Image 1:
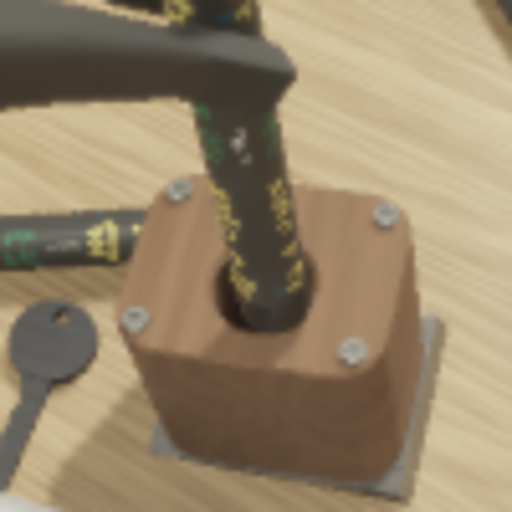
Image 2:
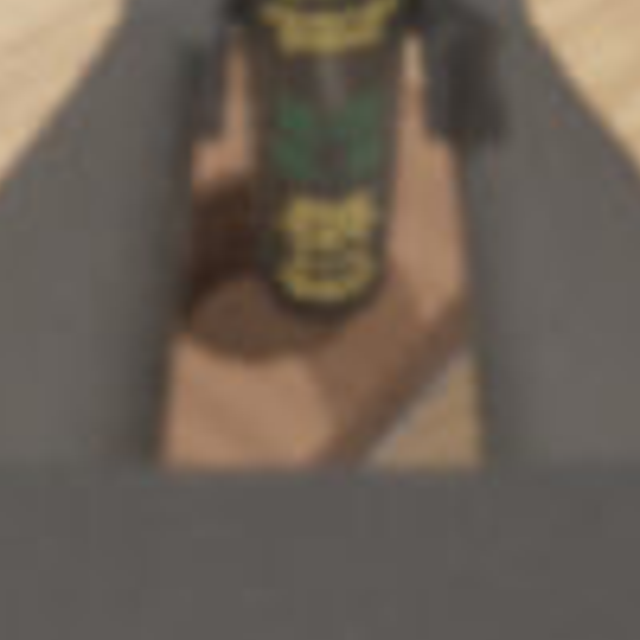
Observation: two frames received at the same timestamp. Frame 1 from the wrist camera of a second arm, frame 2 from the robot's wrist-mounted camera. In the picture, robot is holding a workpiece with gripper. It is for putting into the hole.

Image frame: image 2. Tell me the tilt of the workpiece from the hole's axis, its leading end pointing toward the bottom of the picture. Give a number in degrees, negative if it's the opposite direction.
1

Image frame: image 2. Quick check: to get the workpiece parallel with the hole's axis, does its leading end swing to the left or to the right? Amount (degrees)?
0 degrees
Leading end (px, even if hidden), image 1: [276, 307]
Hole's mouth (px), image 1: [261, 284]
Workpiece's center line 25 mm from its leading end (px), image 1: [259, 227]
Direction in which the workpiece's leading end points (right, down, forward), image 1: [0.09, 0.59, 0.80]
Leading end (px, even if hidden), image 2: [323, 264]
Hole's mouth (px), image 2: [255, 268]
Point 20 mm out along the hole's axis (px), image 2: [250, 218]
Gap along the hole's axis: 1.2 mm
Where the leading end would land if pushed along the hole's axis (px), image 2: [323, 267]
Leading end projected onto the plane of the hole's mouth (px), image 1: [277, 310]

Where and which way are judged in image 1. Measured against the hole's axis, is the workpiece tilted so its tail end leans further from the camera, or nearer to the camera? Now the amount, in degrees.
0 degrees
